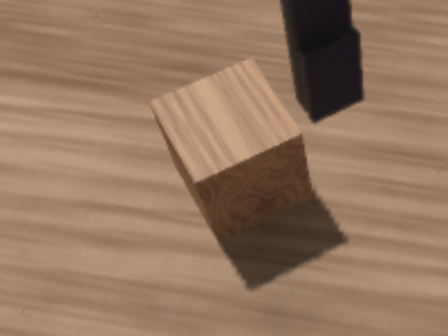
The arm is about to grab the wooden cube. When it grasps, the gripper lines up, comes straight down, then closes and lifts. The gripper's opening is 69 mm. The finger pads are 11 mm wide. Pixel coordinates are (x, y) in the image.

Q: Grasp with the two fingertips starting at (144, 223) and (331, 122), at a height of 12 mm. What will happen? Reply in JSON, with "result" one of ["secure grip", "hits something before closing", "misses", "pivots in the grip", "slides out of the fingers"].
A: {"result": "secure grip"}
